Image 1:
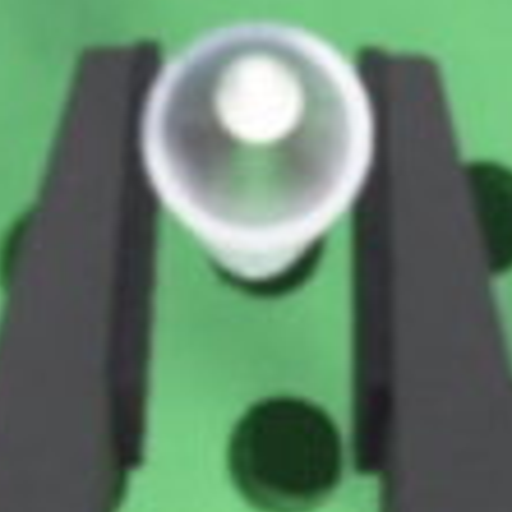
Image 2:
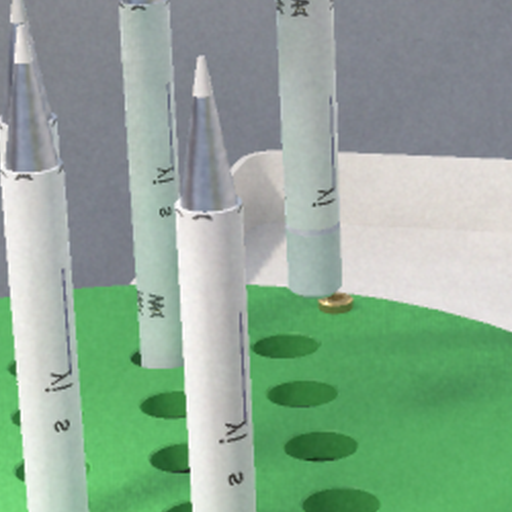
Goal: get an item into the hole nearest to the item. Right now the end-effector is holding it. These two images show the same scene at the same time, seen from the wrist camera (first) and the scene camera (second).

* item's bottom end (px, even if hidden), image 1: (254, 228)
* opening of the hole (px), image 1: (264, 238)
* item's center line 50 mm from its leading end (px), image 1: (255, 201)
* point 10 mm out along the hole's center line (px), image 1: (256, 235)
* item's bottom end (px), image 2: (315, 290)
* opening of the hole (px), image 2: (320, 444)
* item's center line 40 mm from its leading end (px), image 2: (306, 55)
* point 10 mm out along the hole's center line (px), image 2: (318, 389)
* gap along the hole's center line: 0.0279 m
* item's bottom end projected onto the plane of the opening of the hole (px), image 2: (321, 448)
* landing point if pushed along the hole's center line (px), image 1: (276, 238)

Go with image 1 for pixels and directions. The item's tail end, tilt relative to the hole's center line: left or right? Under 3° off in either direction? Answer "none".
right

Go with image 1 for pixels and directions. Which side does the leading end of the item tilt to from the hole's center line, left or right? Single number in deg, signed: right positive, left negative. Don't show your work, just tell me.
-5

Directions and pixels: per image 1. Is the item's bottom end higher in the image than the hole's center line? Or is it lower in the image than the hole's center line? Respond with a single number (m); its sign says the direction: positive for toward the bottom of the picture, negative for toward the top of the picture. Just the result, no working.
0.0000

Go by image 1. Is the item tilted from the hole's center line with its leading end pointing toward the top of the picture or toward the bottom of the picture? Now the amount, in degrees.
0°

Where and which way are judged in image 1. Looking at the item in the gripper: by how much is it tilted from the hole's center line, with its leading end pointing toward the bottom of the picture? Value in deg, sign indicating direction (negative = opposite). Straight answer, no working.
0

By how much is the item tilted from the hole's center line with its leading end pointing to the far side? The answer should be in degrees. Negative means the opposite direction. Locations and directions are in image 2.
5

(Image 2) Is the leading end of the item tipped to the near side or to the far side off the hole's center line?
far side
